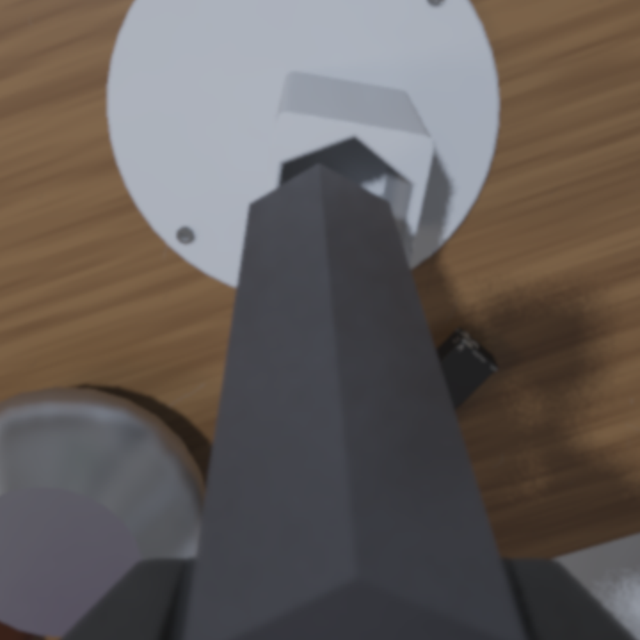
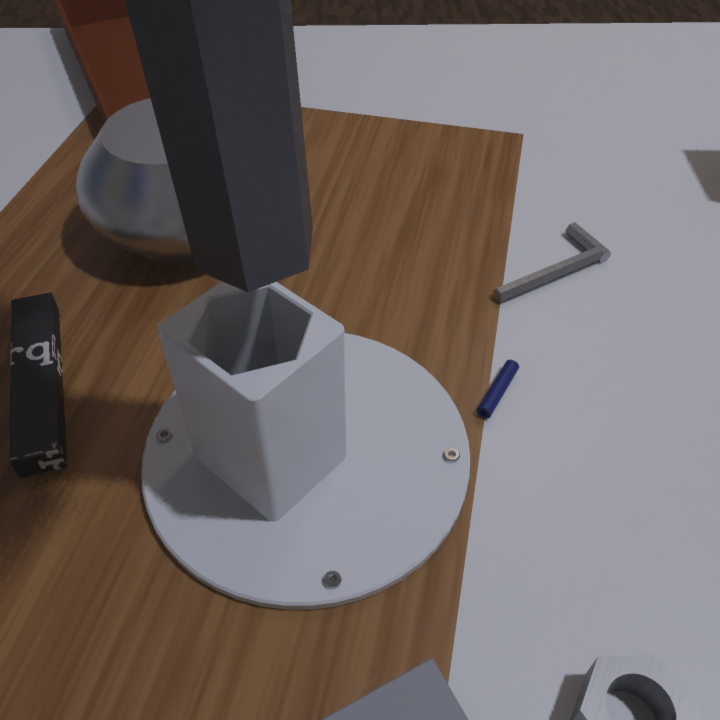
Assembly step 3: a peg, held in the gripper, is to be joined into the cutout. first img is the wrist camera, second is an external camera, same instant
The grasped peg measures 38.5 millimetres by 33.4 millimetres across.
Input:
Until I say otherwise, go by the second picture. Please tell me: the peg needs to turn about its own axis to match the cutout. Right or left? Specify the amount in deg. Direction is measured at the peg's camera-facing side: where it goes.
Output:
Left, 10 deg
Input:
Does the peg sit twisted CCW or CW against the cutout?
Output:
It sits twisted 10° CCW.
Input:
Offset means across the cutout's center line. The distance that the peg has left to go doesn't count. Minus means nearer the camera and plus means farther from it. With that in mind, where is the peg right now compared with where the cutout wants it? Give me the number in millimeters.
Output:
+3.4 mm
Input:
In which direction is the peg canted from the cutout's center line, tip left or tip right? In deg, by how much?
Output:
Right, 2 deg
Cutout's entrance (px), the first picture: x=341, y=211
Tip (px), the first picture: x=319, y=241
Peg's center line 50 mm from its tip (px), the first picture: x=326, y=328
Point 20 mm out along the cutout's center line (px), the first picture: x=343, y=234
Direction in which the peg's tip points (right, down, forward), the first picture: [-0.05, -0.41, 0.91]
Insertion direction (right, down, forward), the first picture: [-0.03, -0.38, 0.92]
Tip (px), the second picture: x=255, y=248
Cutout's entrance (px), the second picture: x=250, y=327
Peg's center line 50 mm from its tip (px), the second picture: x=228, y=94
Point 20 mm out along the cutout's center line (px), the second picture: x=243, y=282
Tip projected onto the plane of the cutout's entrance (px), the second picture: x=265, y=317
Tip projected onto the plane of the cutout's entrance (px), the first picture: x=319, y=206
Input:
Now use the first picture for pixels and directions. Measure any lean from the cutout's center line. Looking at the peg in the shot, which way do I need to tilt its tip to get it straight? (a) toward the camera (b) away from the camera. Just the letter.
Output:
b
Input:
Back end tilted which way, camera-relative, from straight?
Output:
Away from the camera.
